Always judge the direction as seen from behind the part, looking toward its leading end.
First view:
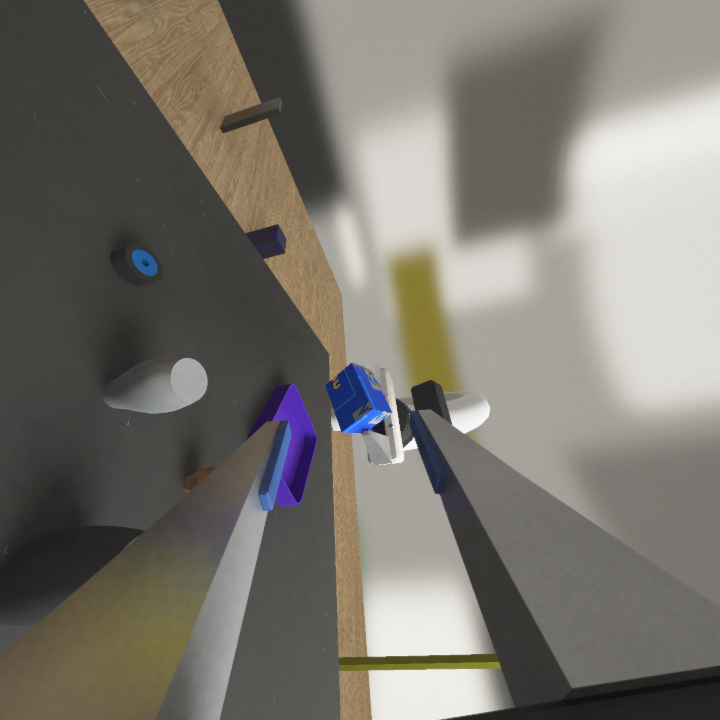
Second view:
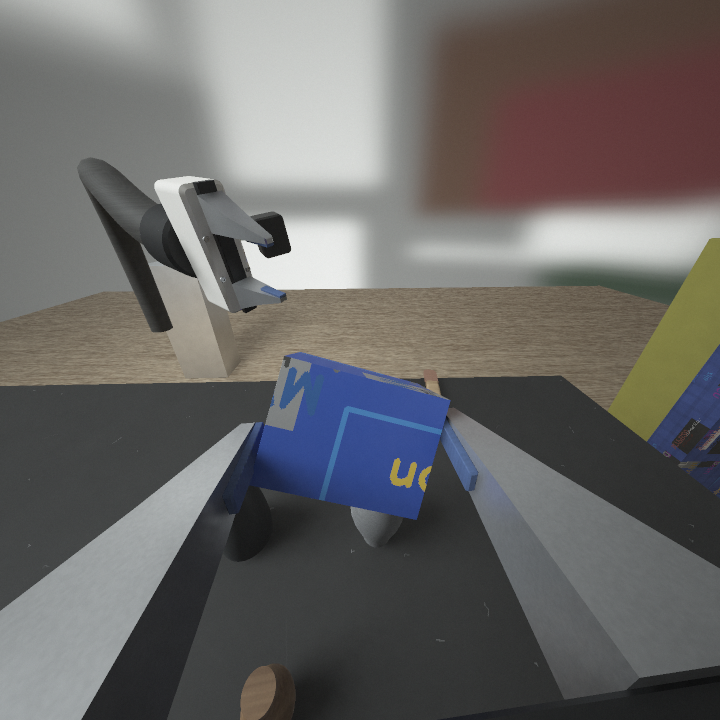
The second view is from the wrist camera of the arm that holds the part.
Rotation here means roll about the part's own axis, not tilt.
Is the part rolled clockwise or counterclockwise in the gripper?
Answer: clockwise
